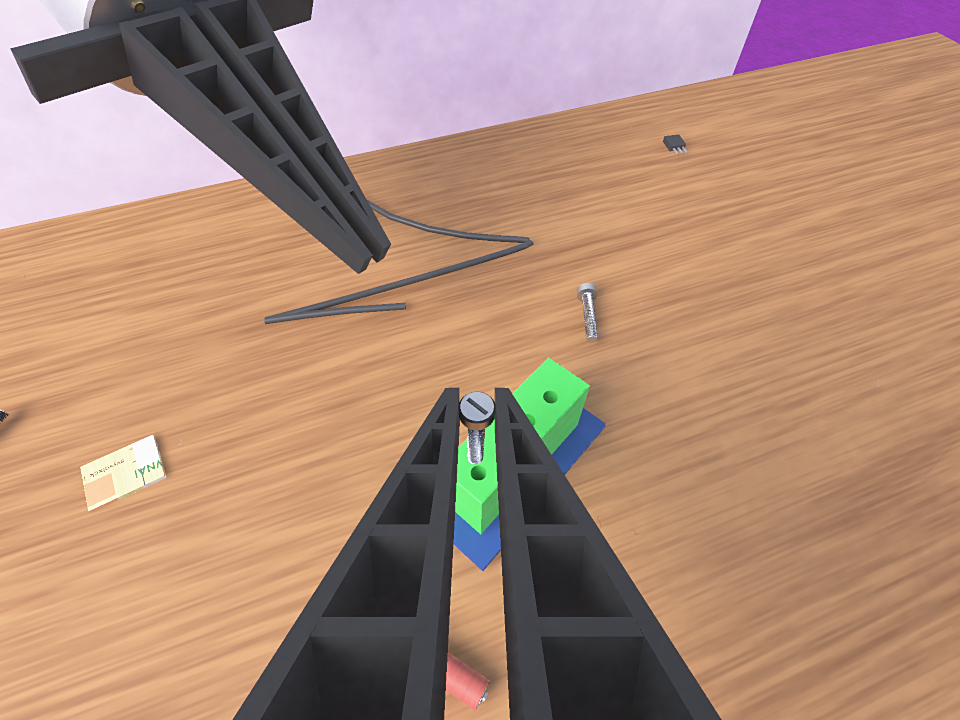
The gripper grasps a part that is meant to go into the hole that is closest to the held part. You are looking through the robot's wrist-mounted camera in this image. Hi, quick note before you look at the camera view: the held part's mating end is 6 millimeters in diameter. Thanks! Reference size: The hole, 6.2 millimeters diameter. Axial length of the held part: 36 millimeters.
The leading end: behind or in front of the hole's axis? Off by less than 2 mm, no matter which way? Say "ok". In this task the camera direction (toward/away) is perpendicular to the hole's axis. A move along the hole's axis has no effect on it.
ok
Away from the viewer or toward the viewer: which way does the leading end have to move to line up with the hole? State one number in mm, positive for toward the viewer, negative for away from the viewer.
1
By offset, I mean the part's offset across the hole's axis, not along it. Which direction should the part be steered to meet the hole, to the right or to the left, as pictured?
It should be steered to the right.
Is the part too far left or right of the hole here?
left
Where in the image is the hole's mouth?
[478, 472]
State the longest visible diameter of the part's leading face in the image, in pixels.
16 px
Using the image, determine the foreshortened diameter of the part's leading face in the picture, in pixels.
15 px
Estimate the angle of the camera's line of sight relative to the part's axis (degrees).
25.2°
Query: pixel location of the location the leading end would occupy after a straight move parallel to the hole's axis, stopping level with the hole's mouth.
[475, 471]
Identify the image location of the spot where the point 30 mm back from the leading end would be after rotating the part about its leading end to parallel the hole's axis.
[475, 415]
